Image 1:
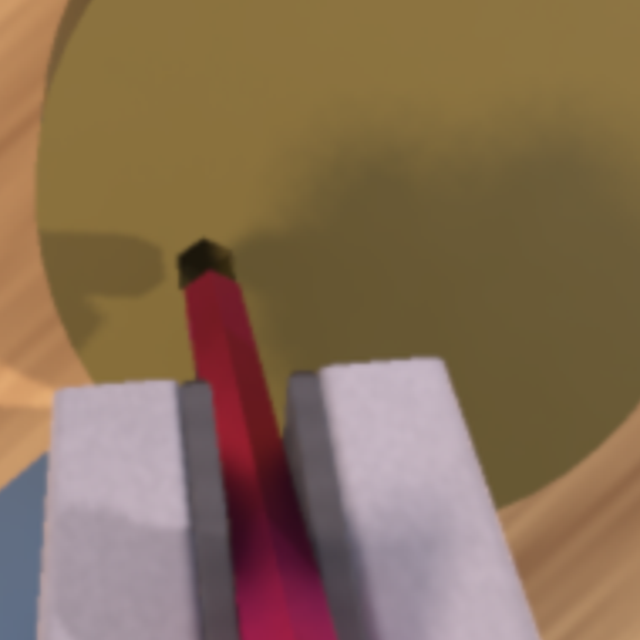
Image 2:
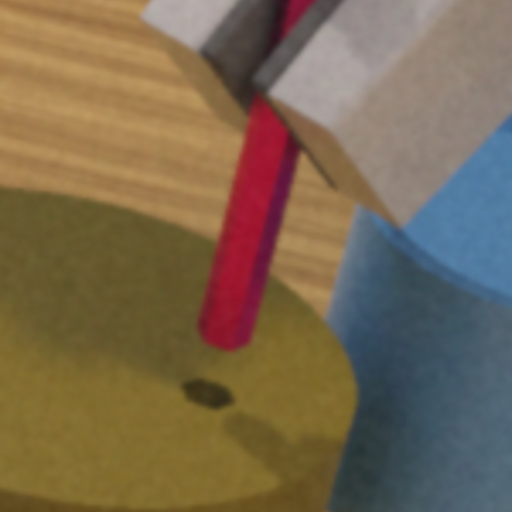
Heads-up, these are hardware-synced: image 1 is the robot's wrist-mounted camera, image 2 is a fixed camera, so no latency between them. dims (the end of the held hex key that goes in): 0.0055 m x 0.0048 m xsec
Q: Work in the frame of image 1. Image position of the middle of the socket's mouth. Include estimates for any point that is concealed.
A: x=206, y=269

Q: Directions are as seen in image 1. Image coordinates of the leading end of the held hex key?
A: x=212, y=301

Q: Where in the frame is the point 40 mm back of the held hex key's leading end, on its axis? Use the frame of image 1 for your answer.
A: x=281, y=613

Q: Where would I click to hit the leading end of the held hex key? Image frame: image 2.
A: x=222, y=339

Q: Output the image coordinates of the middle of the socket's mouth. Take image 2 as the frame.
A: x=207, y=394

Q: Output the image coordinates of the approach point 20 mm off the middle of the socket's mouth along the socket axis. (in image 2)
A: x=253, y=220

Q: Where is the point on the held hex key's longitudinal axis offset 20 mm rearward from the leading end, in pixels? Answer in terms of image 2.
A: x=268, y=160

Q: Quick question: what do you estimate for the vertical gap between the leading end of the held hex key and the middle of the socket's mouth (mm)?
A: 6.5 mm

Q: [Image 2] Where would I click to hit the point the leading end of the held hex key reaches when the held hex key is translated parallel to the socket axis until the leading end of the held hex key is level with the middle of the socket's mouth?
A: x=208, y=394

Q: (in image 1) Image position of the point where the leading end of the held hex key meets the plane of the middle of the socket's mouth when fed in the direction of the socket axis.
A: x=206, y=270

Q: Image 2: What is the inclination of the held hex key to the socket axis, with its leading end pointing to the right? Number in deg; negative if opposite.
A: 0

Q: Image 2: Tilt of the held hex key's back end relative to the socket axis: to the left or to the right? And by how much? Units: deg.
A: 0°

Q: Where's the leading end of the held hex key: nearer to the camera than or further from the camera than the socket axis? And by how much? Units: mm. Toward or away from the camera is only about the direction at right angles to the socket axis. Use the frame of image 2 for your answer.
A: 0.0 mm

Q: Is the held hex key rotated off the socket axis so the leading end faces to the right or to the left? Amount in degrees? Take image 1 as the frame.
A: 0°
